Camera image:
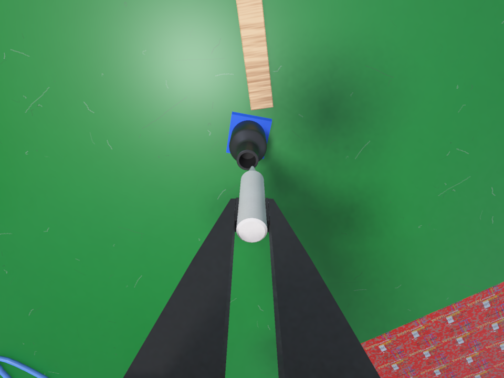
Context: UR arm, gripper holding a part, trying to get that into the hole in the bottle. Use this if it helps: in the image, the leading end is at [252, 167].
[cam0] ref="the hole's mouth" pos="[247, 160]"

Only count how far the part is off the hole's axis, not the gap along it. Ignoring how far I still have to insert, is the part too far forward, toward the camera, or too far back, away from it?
It's too far back.

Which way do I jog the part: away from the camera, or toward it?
toward

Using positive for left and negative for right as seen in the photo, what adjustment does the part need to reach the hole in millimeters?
+3.4 mm

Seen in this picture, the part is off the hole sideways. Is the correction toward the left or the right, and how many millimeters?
Toward the left, 3.4 mm

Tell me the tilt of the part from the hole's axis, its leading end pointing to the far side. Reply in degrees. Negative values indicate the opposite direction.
-2

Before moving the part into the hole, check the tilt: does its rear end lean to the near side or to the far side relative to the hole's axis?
far side

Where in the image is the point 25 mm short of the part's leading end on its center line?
[252, 186]

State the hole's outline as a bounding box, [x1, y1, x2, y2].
[238, 152, 256, 168]

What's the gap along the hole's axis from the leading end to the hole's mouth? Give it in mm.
6.9 mm

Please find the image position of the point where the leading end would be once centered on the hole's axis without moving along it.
[247, 164]

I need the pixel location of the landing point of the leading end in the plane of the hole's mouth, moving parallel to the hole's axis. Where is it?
[252, 163]

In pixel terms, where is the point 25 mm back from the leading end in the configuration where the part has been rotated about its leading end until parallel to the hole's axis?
[252, 185]
